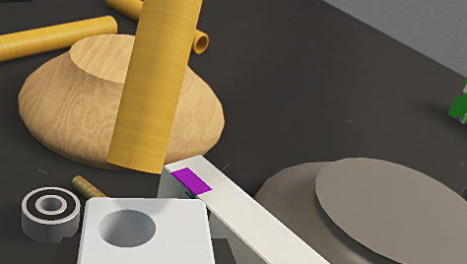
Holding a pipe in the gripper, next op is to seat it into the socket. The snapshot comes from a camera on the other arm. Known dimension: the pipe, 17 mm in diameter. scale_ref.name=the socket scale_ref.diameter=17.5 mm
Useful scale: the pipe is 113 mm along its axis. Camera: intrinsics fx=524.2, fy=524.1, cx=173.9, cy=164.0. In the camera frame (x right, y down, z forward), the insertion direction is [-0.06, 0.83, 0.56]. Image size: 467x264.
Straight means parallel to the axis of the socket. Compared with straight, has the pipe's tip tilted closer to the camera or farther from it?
Closer to the camera.
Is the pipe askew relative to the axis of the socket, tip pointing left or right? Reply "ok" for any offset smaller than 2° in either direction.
Left
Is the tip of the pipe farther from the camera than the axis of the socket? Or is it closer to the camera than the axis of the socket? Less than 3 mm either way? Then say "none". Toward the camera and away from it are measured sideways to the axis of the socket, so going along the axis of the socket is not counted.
Farther
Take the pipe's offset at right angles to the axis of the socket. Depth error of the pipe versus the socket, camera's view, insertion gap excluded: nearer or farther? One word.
farther
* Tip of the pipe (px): [133, 166]
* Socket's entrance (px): [127, 227]
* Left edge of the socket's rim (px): [98, 227]
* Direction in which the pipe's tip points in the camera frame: [-0.23, 0.97, 0.06]
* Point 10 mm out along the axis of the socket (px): [127, 201]
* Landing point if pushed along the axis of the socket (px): [133, 206]
